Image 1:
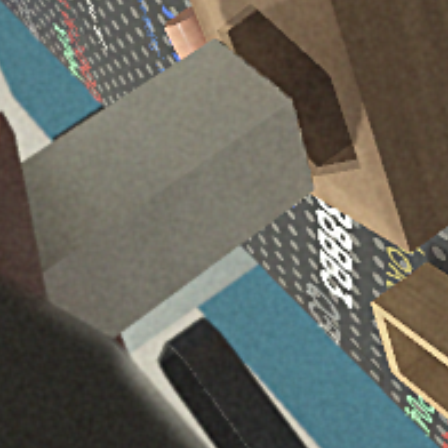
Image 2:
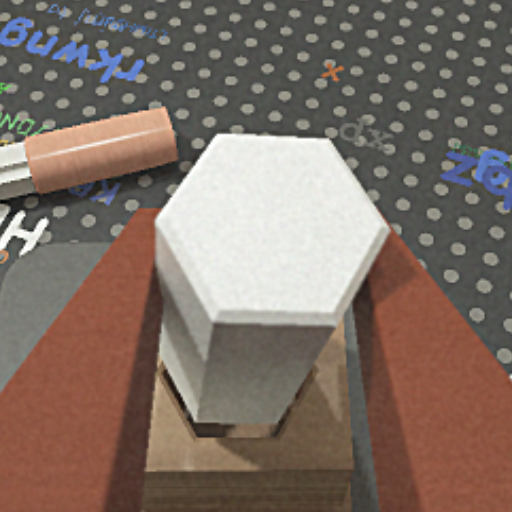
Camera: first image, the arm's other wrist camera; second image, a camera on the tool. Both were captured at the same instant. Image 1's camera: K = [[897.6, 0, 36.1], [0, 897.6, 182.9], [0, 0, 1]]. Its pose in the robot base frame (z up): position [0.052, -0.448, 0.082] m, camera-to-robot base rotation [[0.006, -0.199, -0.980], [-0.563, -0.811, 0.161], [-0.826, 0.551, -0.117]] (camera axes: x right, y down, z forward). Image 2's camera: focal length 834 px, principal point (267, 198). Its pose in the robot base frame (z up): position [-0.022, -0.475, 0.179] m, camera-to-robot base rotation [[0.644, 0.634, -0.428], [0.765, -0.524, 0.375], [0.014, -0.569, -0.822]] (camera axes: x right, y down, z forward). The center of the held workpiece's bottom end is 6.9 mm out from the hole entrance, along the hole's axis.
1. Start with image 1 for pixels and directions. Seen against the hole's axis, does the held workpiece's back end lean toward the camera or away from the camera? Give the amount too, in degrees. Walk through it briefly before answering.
If it were straight, the held workpiece would be seen about 70° from end-on
It's seen about 60° from end-on
Its back end leans 70 - 60 = 10° toward the camera, so its tip points away from the camera
Answer: Toward, 10°
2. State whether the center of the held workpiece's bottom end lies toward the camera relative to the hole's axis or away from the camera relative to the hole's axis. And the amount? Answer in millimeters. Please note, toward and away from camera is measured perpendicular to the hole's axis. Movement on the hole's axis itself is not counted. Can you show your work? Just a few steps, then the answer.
Image 1: tip at (246, 121), hole at (284, 95)
Image 2: tip at (236, 356), hole at (237, 370)
Let g be the gap along the axis, d the offset away from image 1's camera, and s the offset downward in image 1
s ≈ 0.1 mm
In image 1 it looks 6.4 mm out along the axis: 0.92 g + 0.38 d = 6.4
In image 2 it looks 2.6 mm out along the axis: 0.39 g + 0.78 d - 0.48 s = 2.6
Solving: g = 7.0 mm, d = -0.1 mm
Answer: Toward, 0.1 mm
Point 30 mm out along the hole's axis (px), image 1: (114, 210)
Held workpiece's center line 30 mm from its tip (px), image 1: (81, 235)
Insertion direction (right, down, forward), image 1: [0.83, -0.55, 0.12]
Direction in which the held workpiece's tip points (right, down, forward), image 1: [0.80, -0.52, 0.29]
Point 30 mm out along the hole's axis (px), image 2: (234, 295)
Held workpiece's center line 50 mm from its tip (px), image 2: (267, 251)
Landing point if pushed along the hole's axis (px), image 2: (237, 371)
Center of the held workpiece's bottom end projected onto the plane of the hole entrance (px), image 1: (285, 95)
